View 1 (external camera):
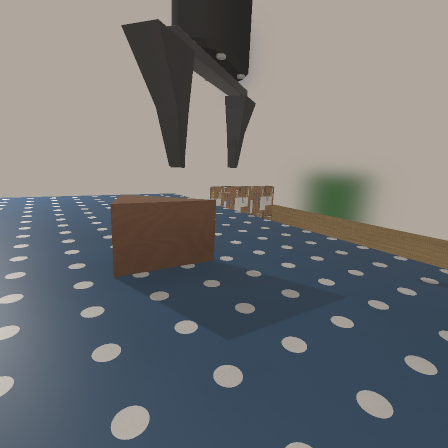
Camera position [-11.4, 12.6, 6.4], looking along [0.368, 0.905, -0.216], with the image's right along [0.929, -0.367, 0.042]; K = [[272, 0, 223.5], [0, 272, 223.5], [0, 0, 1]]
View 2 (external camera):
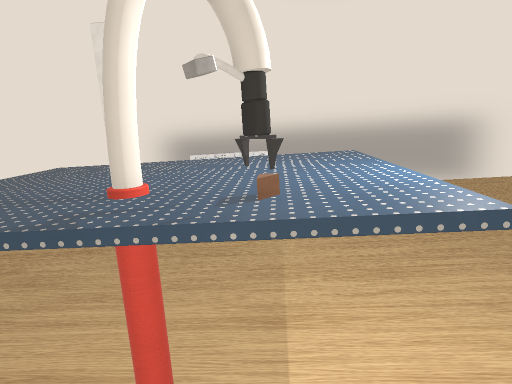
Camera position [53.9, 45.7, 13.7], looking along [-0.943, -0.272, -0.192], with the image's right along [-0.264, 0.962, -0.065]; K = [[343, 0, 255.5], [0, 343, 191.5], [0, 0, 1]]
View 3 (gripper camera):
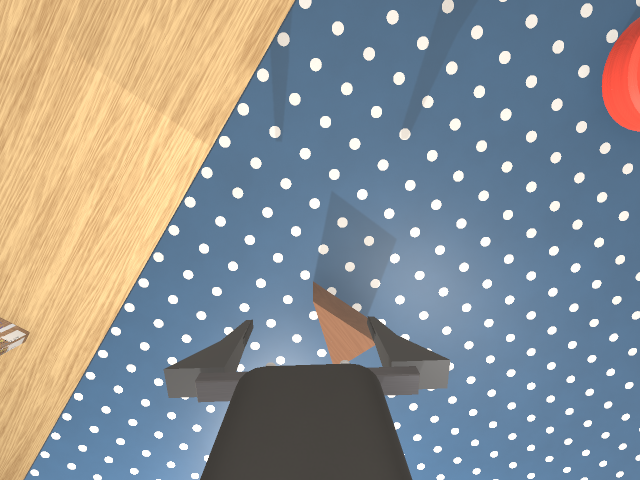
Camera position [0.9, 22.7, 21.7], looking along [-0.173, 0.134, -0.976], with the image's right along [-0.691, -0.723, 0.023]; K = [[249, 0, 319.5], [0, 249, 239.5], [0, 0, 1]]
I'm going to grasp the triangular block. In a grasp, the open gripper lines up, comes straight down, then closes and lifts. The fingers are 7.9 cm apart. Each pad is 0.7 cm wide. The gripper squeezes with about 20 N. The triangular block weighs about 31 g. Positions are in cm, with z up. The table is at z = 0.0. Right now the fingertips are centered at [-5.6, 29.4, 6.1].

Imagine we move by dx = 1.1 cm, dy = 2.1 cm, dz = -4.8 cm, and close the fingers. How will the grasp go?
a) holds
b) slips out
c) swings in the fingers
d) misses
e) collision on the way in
e

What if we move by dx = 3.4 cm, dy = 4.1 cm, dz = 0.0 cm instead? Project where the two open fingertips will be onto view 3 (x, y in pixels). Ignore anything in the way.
[176, 329] and [291, 325]

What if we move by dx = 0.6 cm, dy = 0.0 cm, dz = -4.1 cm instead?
[259, 293] and [352, 290]

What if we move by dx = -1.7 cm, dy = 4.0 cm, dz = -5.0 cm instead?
[250, 333] and [335, 331]

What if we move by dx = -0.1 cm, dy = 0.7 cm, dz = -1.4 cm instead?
[251, 320] and [357, 317]

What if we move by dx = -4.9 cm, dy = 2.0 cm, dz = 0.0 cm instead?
[282, 383] and [389, 380]

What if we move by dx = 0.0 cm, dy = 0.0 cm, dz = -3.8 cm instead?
[264, 298] and [357, 296]

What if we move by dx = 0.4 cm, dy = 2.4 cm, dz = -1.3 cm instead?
[230, 331] and [335, 328]
